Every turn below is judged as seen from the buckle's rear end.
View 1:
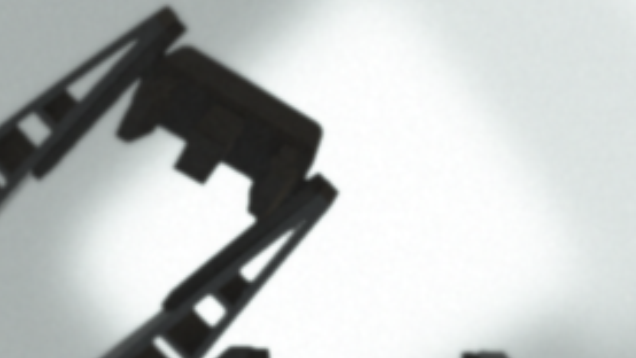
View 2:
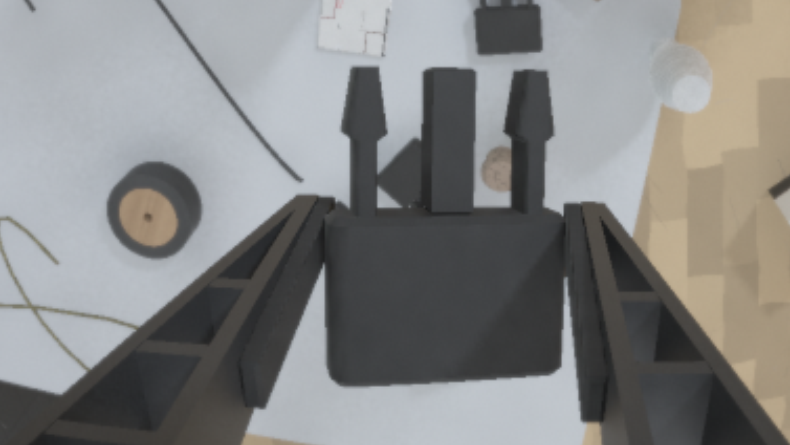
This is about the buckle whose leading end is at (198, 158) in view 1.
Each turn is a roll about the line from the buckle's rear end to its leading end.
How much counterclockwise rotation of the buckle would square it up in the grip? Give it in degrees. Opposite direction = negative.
17

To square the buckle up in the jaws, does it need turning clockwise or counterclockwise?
counterclockwise

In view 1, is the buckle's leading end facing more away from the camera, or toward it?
toward
